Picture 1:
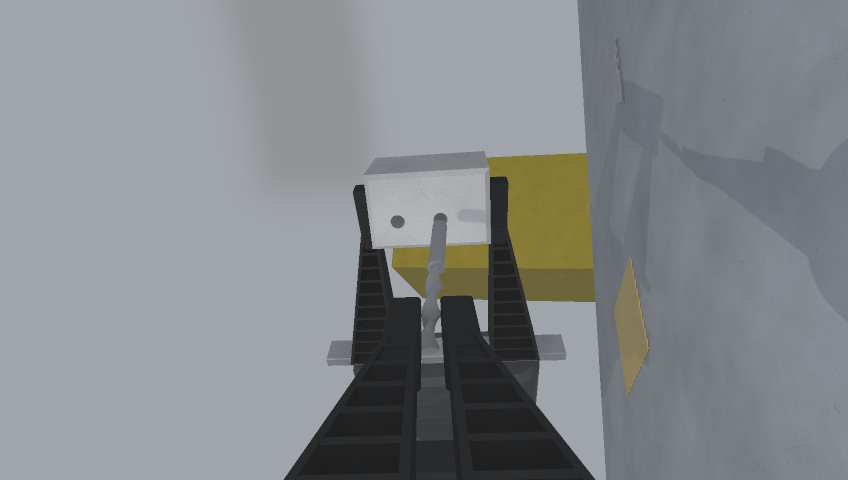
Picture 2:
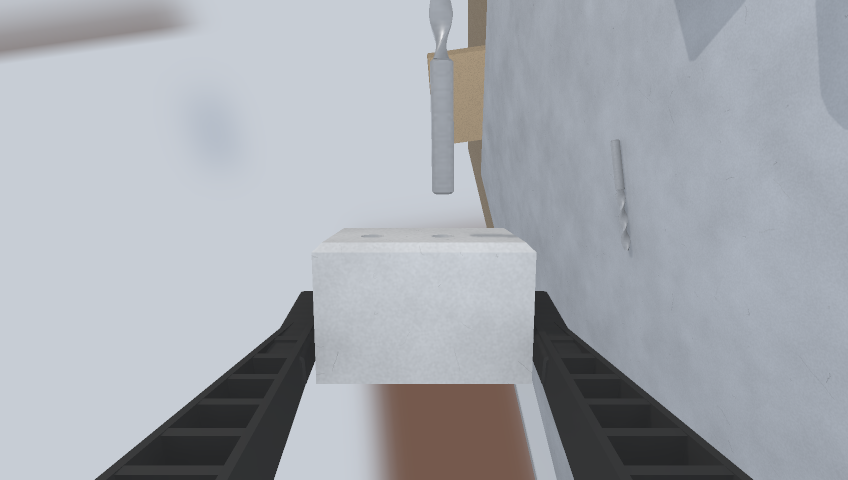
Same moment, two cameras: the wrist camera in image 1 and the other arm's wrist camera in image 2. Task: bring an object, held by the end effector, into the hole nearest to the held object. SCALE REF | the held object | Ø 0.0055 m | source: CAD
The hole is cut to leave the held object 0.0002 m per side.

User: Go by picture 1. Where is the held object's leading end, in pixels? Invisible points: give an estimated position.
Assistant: (439, 225)
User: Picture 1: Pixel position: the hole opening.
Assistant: (440, 219)
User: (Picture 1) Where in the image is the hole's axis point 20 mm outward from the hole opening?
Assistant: (439, 238)
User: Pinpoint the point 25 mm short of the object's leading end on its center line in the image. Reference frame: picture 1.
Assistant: (436, 259)
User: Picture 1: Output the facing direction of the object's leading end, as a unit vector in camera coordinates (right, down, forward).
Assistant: [0.07, -0.47, 0.88]
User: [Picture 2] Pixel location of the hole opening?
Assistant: (442, 236)
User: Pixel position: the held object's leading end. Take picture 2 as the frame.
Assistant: (443, 193)
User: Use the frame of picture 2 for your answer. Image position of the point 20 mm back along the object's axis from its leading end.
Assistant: (442, 109)
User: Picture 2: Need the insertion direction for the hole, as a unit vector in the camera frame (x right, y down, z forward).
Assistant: [0.00, 0.99, 0.14]
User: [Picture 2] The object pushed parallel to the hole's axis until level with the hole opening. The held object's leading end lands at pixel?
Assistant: (442, 235)
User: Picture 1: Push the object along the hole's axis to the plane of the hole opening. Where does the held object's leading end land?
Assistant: (440, 216)
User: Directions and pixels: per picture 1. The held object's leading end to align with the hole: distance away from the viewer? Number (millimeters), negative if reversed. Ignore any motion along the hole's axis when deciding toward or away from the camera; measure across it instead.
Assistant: 1.5
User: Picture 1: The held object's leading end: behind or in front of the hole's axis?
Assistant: In front
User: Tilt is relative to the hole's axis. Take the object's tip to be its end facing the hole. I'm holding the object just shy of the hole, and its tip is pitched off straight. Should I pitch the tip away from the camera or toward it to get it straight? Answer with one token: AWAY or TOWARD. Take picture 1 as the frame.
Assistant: AWAY
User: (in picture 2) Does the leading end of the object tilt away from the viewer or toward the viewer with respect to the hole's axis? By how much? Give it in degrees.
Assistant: 5.2° away
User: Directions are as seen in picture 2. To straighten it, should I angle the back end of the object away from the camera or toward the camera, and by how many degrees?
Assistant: Away from the camera, 5.2 degrees
